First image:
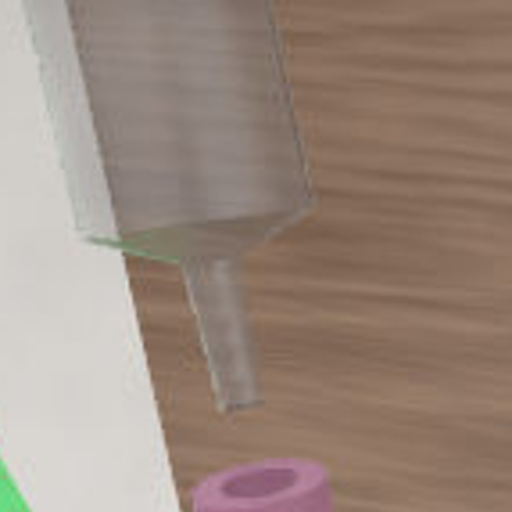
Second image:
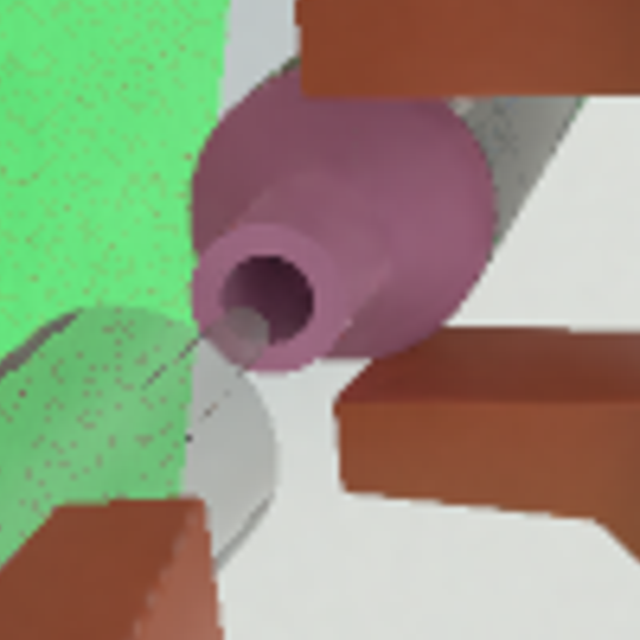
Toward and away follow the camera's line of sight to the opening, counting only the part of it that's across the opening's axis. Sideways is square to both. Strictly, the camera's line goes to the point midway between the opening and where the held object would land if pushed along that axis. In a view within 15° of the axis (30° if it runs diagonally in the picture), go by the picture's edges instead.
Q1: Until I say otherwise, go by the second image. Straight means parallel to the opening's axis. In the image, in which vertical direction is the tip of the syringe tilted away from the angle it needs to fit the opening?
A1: Up

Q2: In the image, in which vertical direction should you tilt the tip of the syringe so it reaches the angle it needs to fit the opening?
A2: Down

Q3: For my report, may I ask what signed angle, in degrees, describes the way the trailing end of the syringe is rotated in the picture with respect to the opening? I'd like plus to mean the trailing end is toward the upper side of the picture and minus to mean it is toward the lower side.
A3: -7°

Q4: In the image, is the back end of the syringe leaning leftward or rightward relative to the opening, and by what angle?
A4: Leftward, 9°

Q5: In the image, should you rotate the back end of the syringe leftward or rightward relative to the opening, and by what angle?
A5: Rightward, 9°
